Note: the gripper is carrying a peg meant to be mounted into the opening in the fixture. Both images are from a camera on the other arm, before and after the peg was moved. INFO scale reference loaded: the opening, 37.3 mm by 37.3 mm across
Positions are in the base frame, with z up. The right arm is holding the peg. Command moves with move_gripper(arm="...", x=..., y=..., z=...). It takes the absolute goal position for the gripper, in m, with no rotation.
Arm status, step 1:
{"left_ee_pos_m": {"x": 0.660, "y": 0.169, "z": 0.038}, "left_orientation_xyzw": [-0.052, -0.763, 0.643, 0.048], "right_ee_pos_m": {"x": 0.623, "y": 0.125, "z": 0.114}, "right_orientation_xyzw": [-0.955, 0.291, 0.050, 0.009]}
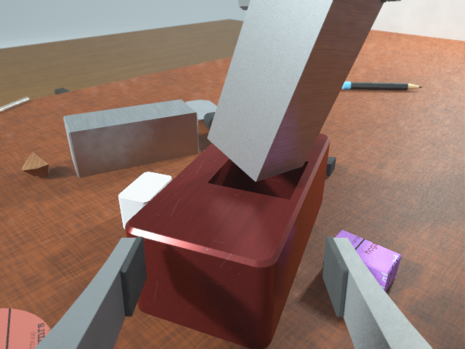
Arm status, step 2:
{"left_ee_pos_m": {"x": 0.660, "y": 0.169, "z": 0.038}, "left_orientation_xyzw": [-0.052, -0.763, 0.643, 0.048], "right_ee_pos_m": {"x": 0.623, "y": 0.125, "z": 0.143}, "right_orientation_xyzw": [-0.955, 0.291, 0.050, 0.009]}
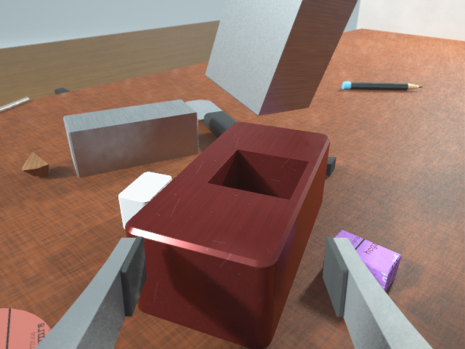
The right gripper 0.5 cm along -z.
move_gripper(arm="right", x=0.623, y=0.125, z=0.138)
